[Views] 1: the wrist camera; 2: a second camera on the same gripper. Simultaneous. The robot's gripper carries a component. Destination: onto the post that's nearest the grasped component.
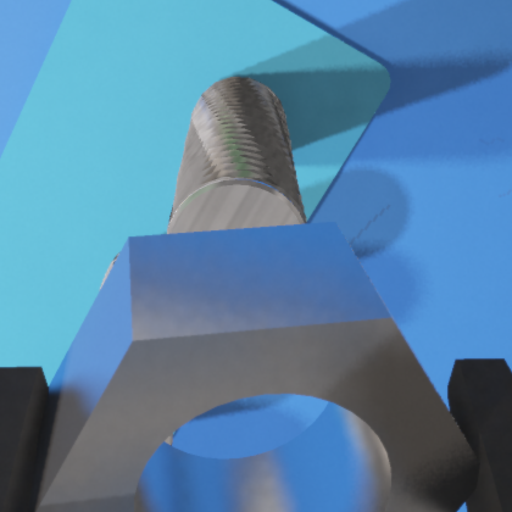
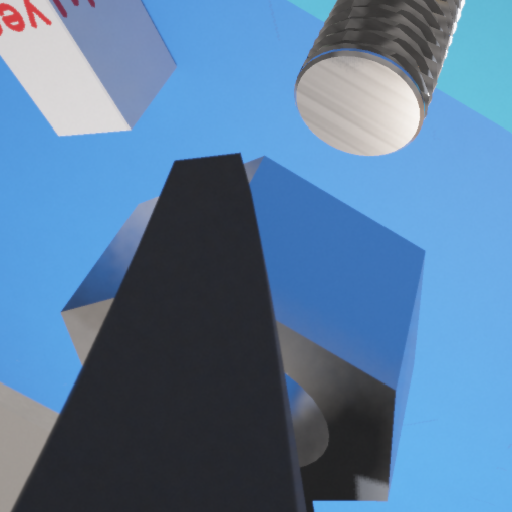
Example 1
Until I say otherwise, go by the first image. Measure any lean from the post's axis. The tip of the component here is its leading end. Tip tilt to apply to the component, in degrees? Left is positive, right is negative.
-8°
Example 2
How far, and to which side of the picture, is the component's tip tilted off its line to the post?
8° to the left
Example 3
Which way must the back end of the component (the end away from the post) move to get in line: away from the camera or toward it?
Toward it
